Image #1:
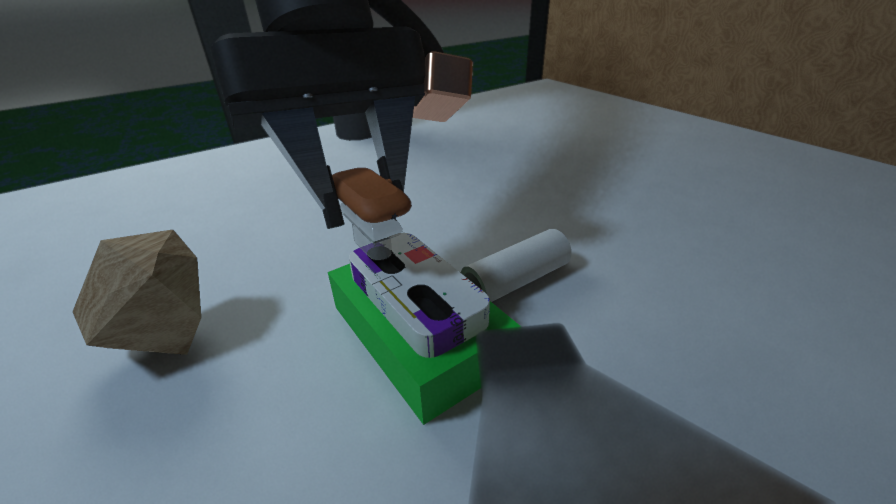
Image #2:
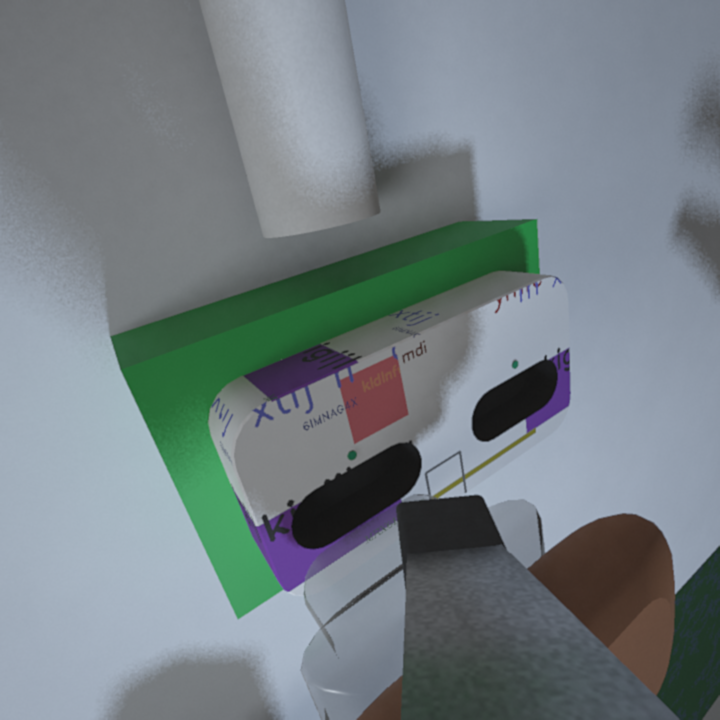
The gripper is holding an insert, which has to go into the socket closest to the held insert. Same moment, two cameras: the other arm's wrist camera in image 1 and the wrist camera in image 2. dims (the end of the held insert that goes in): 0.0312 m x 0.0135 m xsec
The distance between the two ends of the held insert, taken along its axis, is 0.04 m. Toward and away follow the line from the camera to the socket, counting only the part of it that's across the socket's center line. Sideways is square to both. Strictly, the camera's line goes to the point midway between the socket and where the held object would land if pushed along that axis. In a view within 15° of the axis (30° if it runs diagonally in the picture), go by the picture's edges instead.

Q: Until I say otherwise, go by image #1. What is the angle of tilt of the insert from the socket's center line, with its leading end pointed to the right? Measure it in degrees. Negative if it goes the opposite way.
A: -2
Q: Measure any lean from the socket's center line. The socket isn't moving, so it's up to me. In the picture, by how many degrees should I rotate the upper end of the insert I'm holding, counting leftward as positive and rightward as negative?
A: 2°
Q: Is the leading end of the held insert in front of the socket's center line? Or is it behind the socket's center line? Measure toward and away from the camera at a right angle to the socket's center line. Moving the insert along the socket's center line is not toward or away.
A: behind
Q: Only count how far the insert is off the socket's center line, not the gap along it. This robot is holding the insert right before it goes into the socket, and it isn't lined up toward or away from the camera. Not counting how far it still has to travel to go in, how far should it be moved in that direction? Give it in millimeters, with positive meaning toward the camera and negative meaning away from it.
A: +2 mm
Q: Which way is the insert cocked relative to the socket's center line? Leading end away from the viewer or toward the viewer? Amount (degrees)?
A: toward, 1°
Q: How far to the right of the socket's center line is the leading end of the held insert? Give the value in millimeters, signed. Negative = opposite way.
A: -6
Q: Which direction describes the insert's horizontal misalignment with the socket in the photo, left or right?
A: Left
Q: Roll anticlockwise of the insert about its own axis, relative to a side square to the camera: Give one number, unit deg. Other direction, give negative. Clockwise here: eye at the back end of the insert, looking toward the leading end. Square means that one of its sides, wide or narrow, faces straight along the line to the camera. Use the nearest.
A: 24
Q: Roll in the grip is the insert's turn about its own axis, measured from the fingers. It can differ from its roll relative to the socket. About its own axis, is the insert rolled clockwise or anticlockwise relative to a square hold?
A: anticlockwise
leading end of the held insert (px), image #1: (372,246)
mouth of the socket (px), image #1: (385,259)
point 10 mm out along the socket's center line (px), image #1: (383,245)
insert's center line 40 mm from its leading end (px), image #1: (366,182)
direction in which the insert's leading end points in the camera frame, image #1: [-0.01, 0.84, 0.55]
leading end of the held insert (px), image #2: (375,548)
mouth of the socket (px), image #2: (361,494)
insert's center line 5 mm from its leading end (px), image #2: (390,564)
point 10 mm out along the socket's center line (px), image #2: (390,520)
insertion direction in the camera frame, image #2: [-0.52, -0.23, 0.82]
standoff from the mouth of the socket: 9 mm
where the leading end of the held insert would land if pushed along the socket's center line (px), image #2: (351,523)
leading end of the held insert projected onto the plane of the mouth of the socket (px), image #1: (374,259)
